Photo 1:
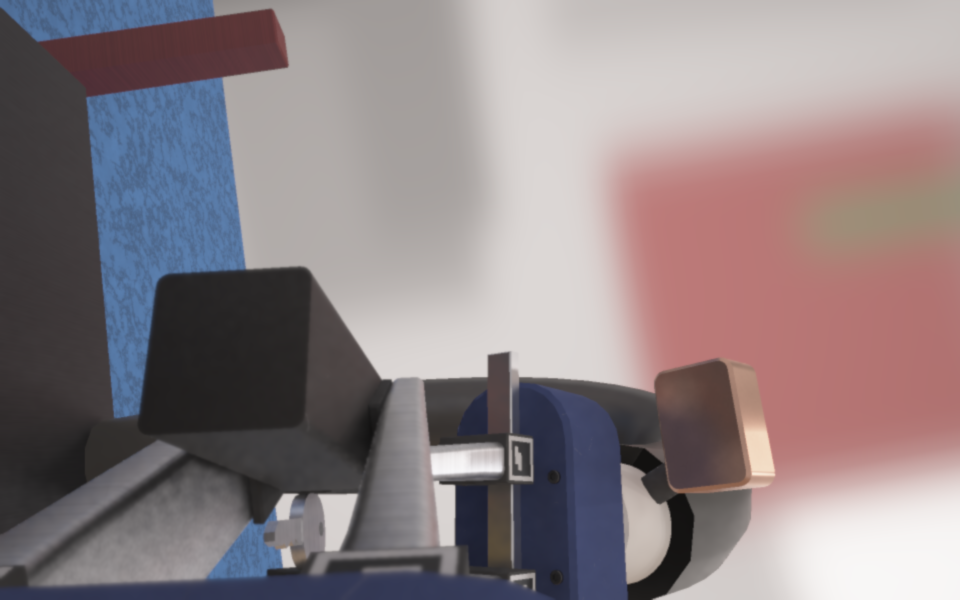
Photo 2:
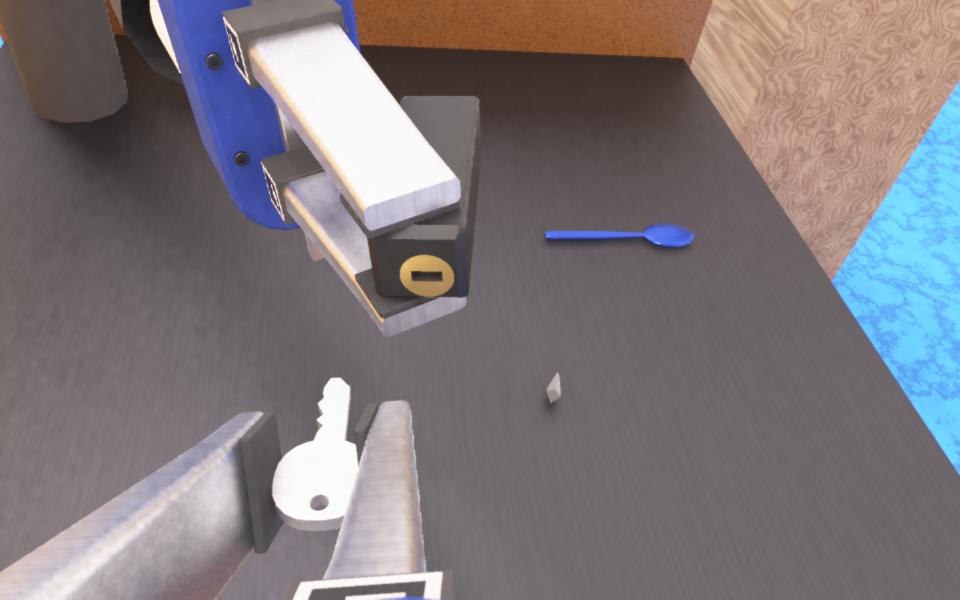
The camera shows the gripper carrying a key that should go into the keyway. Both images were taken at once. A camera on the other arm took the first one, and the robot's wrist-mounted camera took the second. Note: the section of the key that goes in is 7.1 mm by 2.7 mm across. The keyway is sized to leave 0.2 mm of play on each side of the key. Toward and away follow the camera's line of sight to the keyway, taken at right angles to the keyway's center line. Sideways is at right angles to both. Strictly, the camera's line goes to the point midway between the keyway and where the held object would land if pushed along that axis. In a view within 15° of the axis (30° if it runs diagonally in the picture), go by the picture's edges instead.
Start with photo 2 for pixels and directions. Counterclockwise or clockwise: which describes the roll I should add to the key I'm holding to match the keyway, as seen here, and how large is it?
Counterclockwise, 3°.
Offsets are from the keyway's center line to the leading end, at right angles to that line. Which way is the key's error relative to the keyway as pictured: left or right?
Left
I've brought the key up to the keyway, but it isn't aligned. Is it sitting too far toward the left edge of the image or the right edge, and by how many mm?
The left edge, 15.8 mm
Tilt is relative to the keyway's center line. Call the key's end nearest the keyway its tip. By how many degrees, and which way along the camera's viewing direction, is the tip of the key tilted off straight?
4° away from the camera
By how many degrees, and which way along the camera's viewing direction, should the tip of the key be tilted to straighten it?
4° toward the camera
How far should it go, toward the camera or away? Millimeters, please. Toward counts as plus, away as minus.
+22.4 mm
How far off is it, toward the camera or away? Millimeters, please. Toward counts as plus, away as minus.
-22.4 mm
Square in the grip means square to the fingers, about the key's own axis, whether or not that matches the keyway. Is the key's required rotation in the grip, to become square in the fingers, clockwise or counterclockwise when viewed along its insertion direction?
Counterclockwise
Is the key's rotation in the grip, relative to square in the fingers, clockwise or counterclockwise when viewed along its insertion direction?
Clockwise
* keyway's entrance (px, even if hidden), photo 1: x=327, y=428
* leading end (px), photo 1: x=269, y=536
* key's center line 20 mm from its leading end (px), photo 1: x=297, y=532
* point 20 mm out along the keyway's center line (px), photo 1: x=346, y=444
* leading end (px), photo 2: x=336, y=382
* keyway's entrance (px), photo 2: x=426, y=276
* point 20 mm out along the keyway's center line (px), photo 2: x=417, y=335
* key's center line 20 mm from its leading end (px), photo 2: x=327, y=449
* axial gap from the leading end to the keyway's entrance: 18.7 mm
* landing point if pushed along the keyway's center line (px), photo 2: x=350, y=327
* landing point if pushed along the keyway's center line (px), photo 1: x=241, y=531
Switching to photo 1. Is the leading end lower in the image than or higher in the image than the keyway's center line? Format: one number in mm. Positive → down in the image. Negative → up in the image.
26.6
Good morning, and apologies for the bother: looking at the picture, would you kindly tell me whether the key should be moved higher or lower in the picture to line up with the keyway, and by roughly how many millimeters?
Higher, by 26.6 mm
